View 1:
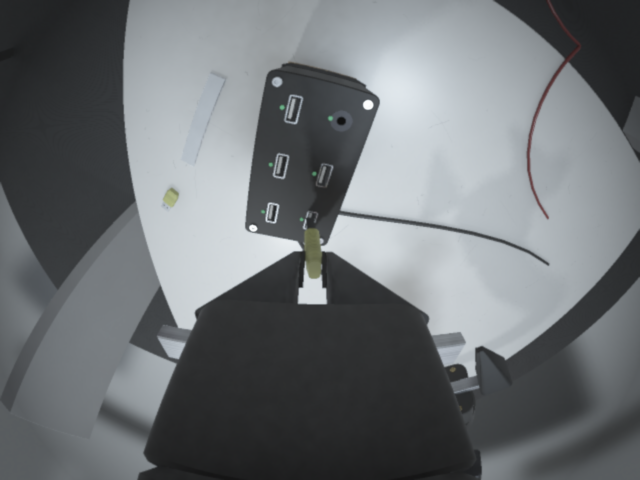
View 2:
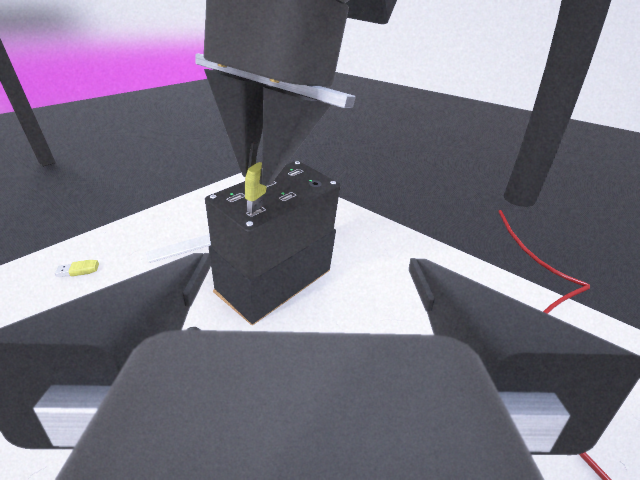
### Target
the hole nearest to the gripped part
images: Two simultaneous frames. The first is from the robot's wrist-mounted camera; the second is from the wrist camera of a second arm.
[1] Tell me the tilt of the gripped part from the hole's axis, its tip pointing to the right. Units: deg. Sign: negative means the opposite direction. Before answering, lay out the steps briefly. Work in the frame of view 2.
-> Tip at (254, 208)
30 mm back along its center line: (256, 172)
If it were straight, that would be at (253, 169)
The difference has a component of 2.7 px to the right
At about 1.61 px/mm, that's 2.7 / 1.61 = 1.7 mm
Its rear end leans asin(1.7 / 30) = 3° that way, so its tip points to the left
=> -3

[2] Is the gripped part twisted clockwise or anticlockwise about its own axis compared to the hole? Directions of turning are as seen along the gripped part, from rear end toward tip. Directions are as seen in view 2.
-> anticlockwise

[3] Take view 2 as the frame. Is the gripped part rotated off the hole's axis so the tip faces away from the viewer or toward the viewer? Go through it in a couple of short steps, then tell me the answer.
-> Tip at (254, 208)
30 mm back along its center line: (256, 172)
If it were straight, that would be at (253, 169)
The difference has a component of 2.0 px toward the viewer
At about 0.79 px/mm, that's 2.0 / 0.79 = 2.5 mm
Its rear end leans asin(2.5 / 30) = 5° that way, so its tip points away from the viewer
=> away

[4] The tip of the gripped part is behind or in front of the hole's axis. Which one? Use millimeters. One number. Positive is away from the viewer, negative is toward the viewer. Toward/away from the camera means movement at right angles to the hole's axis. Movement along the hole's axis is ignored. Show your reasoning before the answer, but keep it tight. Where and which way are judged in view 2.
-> View 2: tip at (254, 208), hole at (256, 211)
View 1: tip at (309, 225), hole at (310, 220)
Let g be the gap along the axis, d the offset away from view 2's camera, and s the offset to the right in view 2
s ≈ -0.7 mm
In view 2 it looks 2.0 mm out along the axis: 0.81 g + 0.58 d = 2.0
In view 1 it looks 2.5 mm out along the axis: 0.6 g - 0.61 d - 0.52 s = 2.5
Solving: g = 2.9 mm, d = -0.6 mm
=> -0.6

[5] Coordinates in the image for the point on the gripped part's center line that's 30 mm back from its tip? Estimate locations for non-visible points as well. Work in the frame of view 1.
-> (314, 265)

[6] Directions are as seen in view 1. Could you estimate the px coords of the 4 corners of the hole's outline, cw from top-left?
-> (308, 211), (317, 213), (311, 229), (304, 228)

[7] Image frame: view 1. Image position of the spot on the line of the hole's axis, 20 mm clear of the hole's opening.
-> (309, 244)

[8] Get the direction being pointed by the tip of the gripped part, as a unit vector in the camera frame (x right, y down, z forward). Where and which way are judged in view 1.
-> [-0.10, -0.68, 0.72]

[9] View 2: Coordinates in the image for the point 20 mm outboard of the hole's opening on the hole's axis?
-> (255, 186)

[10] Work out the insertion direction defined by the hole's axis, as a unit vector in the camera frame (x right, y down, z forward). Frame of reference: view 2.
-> [-0.10, 0.76, 0.64]

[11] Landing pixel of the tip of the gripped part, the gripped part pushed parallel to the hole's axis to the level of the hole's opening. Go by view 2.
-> (255, 212)

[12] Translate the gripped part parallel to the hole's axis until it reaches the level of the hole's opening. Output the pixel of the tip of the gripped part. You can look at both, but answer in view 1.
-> (310, 222)

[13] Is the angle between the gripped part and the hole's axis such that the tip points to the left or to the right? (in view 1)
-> left
